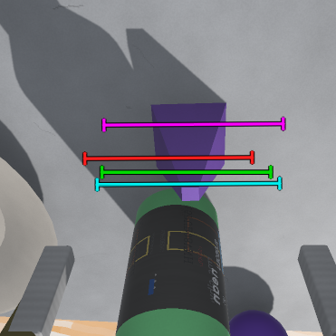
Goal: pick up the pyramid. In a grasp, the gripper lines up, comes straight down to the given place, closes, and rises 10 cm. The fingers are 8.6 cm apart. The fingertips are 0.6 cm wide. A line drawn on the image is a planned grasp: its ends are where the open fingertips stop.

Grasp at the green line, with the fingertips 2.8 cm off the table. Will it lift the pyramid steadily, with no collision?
Yes.
